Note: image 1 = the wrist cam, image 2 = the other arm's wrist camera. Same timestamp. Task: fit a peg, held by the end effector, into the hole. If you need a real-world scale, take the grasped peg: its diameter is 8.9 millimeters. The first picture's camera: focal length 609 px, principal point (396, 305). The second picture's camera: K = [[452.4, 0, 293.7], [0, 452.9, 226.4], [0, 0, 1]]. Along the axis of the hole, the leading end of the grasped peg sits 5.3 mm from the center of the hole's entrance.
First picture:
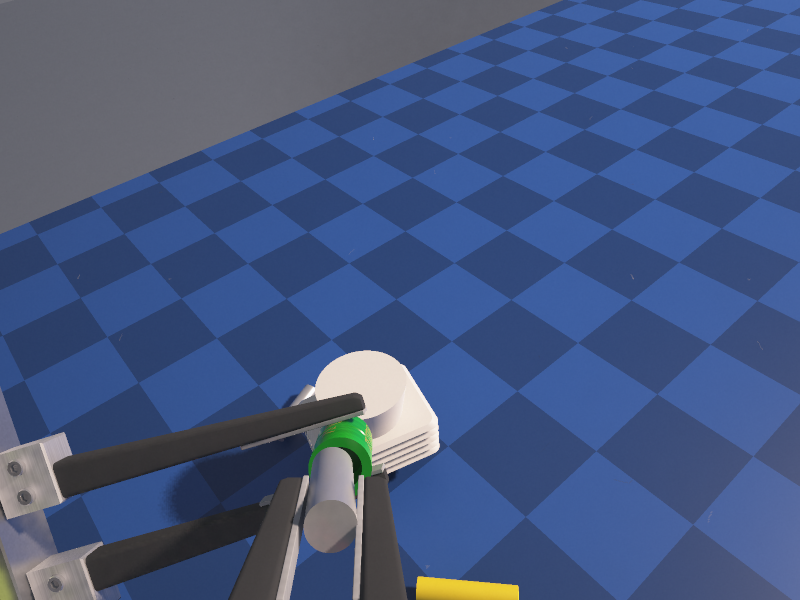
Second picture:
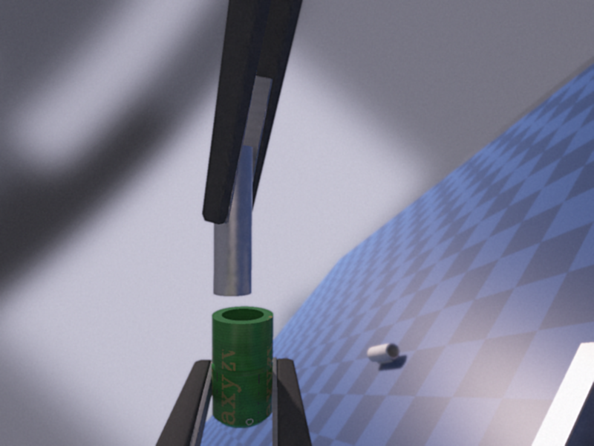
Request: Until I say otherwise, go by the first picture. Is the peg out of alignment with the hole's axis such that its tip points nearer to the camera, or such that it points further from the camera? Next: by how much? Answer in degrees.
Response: further, 1.9°
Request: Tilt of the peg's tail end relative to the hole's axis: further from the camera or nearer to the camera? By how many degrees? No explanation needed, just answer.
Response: nearer, 1.9°
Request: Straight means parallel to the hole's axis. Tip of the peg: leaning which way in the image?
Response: Left
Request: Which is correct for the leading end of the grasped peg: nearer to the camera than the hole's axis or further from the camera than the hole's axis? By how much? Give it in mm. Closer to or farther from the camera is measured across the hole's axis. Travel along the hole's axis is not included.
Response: nearer, 1.7 mm
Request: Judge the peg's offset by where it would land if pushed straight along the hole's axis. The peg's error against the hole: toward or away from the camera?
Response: Toward
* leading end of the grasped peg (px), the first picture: (332, 467)
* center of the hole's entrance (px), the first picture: (340, 468)
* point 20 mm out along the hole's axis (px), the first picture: (334, 500)
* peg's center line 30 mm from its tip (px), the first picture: (330, 517)
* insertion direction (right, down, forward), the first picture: [-0.04, -0.05, 1.00]
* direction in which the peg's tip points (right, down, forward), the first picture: [-0.10, -0.03, 1.00]
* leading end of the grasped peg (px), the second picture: (232, 293)
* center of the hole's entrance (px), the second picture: (242, 314)
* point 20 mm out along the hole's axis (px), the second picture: (243, 230)
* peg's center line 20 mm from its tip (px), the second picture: (233, 207)
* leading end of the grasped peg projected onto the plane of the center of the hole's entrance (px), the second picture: (232, 315)
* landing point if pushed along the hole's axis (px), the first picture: (333, 459)
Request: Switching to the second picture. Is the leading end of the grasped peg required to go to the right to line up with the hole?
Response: yes
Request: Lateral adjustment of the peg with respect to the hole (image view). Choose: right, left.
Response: Right
